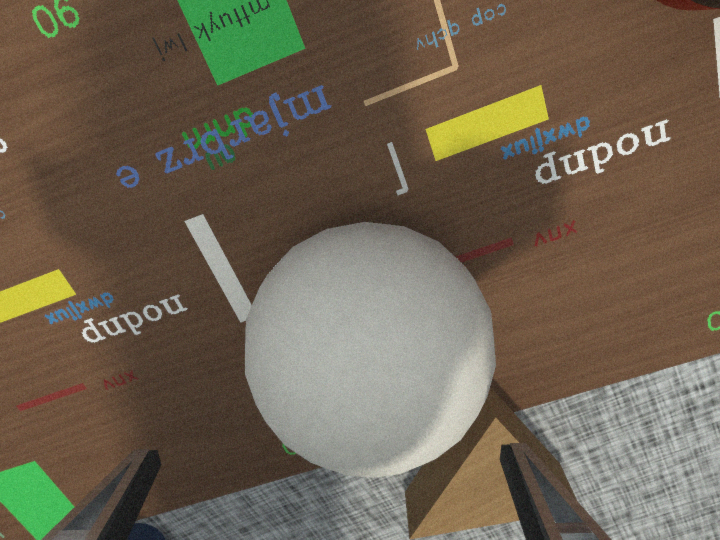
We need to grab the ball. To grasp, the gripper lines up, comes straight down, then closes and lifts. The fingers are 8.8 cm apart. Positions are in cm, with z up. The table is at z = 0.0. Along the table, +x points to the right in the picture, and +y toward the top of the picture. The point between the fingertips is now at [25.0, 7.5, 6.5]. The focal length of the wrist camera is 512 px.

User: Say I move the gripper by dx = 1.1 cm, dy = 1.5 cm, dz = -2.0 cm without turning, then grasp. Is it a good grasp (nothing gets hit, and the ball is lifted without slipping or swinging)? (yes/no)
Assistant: yes
